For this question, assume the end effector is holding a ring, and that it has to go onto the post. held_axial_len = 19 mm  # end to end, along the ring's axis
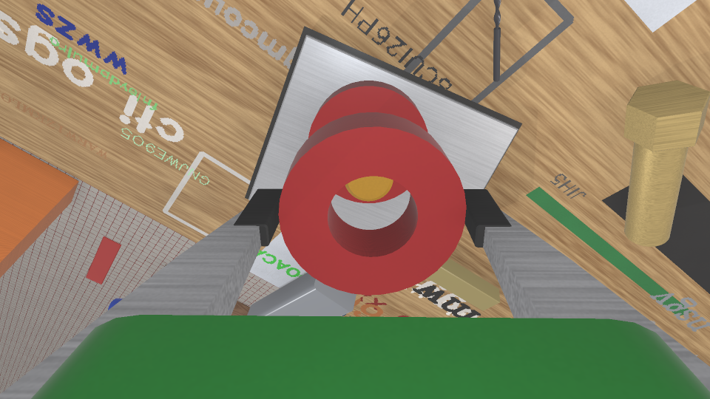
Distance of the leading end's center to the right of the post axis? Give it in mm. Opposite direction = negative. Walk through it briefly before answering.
Leading end at (370, 194), post at (368, 179)
Gap along the axis ≈ 16.6 mm
Pushed straight on, it lands at (370, 178)
Its miss has a component of 1.5 px to the right
Scale that way ≈ 2.58 px/mm
Offset = 1.5 / 2.58 = 0.6 mm
Final answer: +0.6

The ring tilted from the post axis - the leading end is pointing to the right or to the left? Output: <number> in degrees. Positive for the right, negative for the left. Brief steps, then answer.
Leading end at (370, 194)
10 mm back along its center line: (371, 206)
If it were straight, that would be at (370, 205)
The difference has a component of 1.1 px to the right
At about 3.03 px/mm, that's 1.1 / 3.03 = 0.4 mm
Its tail end leans asin(0.4 / 10) = 2° that way, so its leading end points to the left
Final answer: -2

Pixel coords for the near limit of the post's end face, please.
(368, 159)

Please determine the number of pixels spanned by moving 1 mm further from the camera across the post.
2.4

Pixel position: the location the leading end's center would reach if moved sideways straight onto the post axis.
(368, 196)
